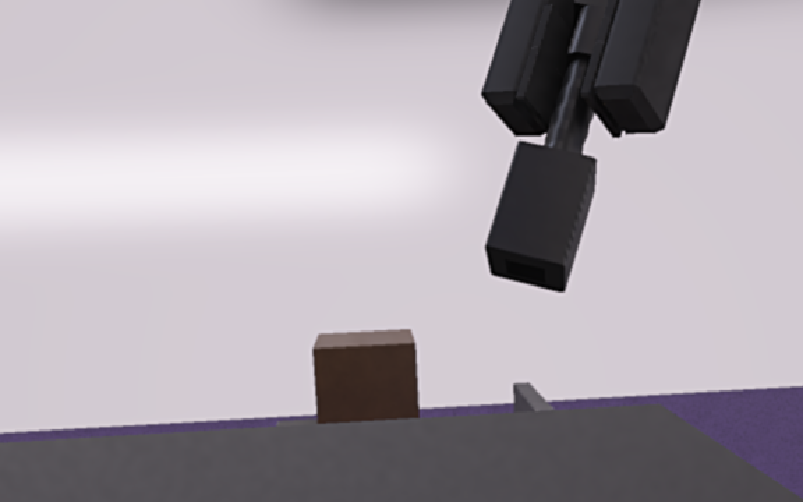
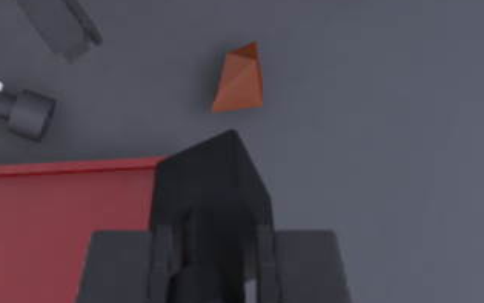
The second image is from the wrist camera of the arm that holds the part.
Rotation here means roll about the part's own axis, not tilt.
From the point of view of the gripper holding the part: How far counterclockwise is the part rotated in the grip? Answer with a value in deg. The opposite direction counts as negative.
25.7
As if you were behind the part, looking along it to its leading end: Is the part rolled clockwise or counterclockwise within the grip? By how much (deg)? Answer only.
25.7° counterclockwise
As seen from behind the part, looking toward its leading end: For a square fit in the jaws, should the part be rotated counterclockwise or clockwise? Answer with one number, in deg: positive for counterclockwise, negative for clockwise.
-25.7
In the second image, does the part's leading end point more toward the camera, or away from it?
Away
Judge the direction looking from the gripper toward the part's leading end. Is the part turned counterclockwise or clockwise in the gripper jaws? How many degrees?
25.7° counterclockwise
